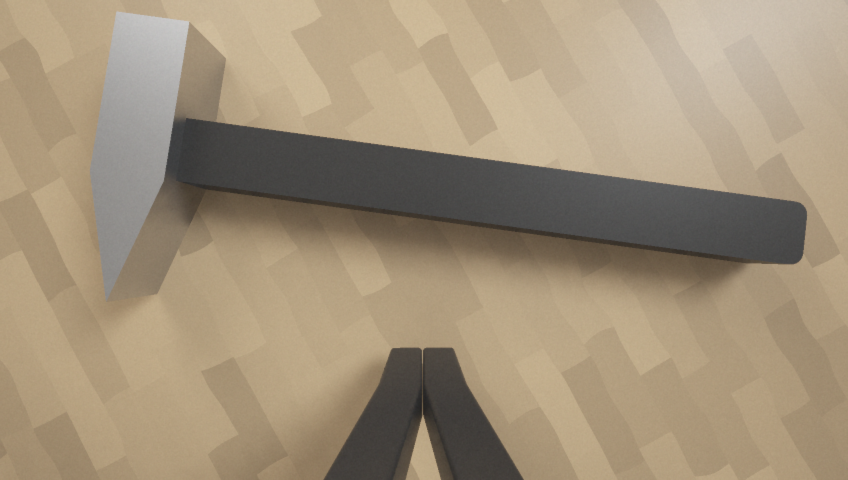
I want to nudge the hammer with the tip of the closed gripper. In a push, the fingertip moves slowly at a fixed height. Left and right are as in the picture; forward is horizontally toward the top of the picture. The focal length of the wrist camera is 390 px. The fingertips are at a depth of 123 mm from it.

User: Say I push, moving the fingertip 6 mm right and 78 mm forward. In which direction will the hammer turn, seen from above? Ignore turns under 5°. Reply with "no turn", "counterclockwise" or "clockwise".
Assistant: counterclockwise
